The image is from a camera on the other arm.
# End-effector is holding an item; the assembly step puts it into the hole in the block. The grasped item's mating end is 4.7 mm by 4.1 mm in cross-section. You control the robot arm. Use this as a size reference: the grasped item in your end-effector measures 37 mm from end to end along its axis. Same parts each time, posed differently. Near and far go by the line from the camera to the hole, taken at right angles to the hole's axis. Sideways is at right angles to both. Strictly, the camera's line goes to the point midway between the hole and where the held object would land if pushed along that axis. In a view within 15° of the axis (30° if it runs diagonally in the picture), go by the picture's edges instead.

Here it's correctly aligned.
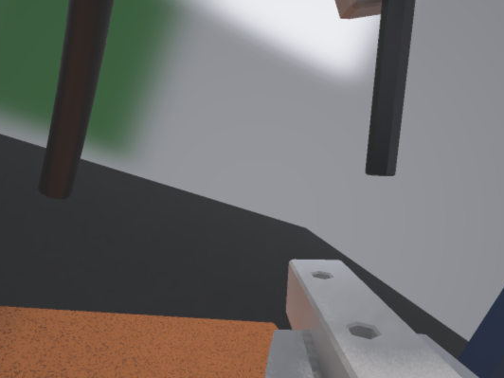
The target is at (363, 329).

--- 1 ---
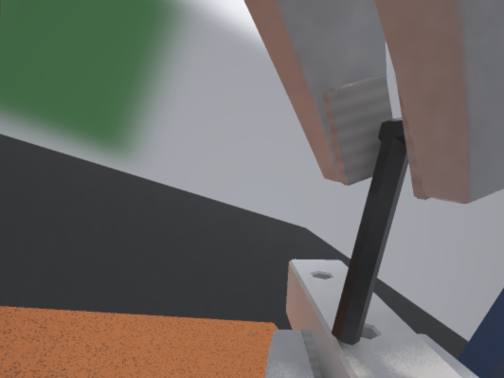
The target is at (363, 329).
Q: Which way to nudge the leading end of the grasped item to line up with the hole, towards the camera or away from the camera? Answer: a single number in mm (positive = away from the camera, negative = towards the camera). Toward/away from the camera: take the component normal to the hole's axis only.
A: +5.3
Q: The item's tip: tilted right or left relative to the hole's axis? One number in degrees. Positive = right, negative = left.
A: -9
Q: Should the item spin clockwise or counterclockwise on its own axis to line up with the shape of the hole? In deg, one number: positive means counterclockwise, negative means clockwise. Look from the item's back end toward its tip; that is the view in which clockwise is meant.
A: -15

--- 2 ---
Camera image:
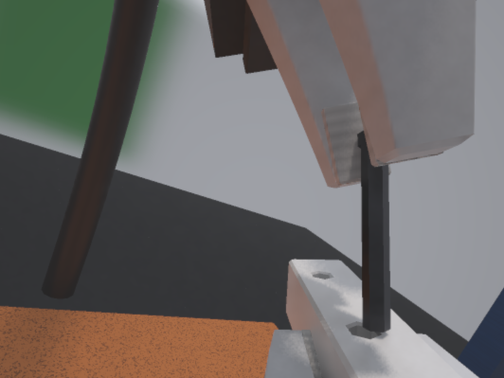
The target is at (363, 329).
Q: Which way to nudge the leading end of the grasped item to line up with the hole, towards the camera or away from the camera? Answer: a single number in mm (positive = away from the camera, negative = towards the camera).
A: +0.1
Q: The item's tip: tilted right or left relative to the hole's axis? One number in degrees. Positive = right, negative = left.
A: +7
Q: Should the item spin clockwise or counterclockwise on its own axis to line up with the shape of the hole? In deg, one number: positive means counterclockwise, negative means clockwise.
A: -9

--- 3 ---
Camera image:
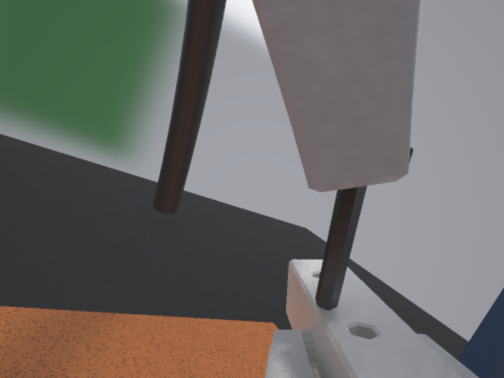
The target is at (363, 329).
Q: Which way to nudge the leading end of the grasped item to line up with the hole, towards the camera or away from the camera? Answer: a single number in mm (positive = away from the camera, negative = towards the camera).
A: -7.0
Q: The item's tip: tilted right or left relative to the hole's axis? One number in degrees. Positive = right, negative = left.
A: -7
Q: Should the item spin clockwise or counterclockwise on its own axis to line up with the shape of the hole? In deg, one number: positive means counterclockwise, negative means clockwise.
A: 0

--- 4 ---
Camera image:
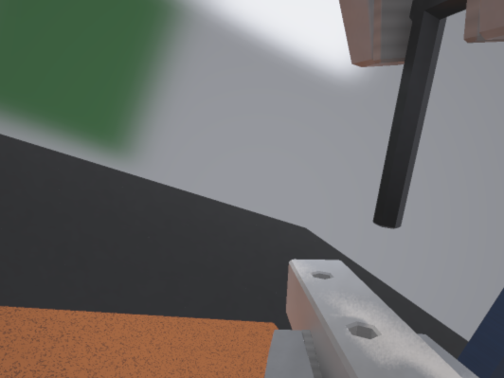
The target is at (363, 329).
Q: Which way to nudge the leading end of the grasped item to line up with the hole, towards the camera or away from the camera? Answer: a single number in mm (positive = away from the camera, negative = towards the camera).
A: -3.2
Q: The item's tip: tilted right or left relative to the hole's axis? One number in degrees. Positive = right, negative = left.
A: -5
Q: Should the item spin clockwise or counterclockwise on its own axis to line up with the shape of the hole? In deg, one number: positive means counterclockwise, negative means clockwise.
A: -10

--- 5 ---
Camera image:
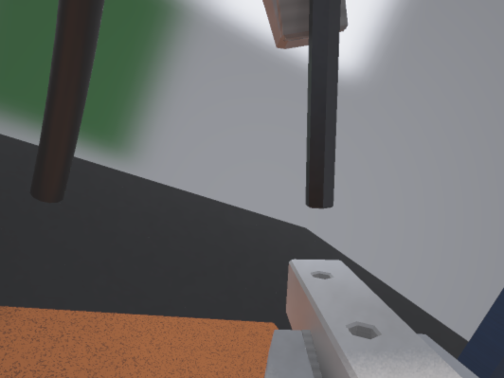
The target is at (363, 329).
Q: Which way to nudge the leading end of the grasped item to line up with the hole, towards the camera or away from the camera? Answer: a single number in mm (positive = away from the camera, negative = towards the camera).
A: +3.0
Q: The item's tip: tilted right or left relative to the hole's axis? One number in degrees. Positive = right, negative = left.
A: +3
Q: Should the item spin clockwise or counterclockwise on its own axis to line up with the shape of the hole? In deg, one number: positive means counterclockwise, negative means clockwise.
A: 0

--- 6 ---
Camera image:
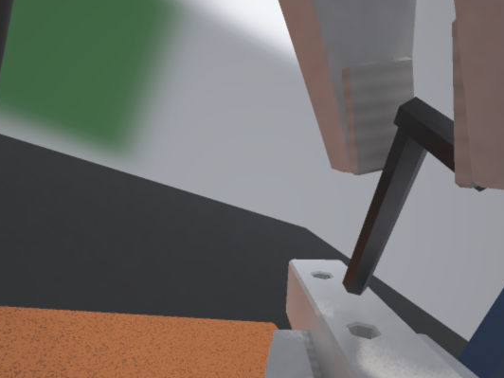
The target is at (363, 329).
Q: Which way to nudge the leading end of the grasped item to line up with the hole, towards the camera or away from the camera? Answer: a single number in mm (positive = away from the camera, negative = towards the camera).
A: -6.4
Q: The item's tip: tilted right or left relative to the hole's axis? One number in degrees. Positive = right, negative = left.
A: -11
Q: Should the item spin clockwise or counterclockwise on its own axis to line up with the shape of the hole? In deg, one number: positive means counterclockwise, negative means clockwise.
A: -13
